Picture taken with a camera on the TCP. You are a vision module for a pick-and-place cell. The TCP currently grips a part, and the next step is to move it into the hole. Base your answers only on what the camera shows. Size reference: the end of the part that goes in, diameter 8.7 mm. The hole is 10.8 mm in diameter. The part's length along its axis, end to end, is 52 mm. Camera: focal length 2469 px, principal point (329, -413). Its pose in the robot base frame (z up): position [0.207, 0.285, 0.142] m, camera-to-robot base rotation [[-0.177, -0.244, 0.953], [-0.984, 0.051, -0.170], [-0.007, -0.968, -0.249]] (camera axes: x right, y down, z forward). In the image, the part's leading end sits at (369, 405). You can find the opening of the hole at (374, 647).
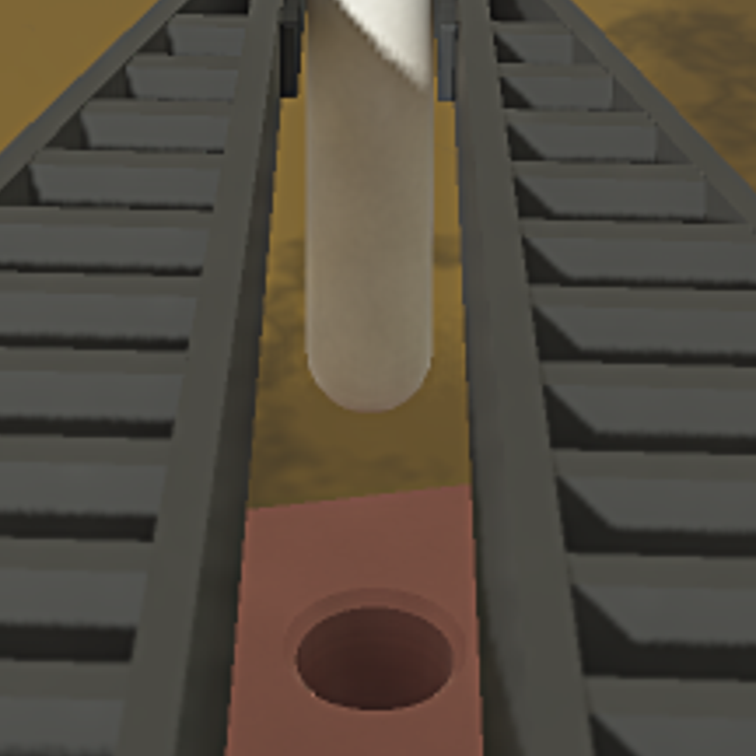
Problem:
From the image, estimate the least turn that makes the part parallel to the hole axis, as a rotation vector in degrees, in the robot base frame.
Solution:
[-2, -7, 0]
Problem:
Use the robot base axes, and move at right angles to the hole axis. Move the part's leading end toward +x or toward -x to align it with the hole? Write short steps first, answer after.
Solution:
Move to the right ≈ 0.3 mm, along [-0.19, -0.98, 0.00]
Move further from the camera ≈ -6.0 mm, along [0.98, -0.19, 0.00]
x: 0.3 × -0.19 + -6.0 × 0.98 = -5.9 mm
Final answer: -x
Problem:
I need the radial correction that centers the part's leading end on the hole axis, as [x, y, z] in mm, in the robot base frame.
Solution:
[-5.9, 0.8, 0.0]
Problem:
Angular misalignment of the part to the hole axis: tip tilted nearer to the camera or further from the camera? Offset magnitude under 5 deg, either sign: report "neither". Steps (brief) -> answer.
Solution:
If it were straight, the part would be seen about 57° from end-on
It's seen about 64° from end-on
Its tail end leans 64 - 57 = 7° further from the camera, so its tip points nearer to the camera
Final answer: nearer
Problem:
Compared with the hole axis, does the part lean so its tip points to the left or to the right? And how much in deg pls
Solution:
0 deg
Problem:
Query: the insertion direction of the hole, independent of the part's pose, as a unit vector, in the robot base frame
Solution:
[0.00, 0.00, -1.00]
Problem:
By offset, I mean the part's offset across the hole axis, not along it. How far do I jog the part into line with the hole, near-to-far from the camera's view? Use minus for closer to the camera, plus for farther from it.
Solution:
-6.0 mm
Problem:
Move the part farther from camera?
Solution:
No
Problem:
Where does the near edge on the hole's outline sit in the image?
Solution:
(375, 701)
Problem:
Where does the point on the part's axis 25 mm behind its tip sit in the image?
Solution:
(370, 57)
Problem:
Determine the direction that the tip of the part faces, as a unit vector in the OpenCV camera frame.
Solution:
[0.00, 0.99, 0.13]
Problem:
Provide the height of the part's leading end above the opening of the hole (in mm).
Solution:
14.8 mm
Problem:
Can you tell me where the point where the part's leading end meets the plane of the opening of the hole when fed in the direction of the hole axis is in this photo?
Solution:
(369, 591)
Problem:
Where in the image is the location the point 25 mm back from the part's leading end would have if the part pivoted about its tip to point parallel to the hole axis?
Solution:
(368, 73)
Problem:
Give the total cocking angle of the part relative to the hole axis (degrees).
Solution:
7 deg
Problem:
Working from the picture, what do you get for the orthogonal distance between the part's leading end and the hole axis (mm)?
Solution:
6.0 mm
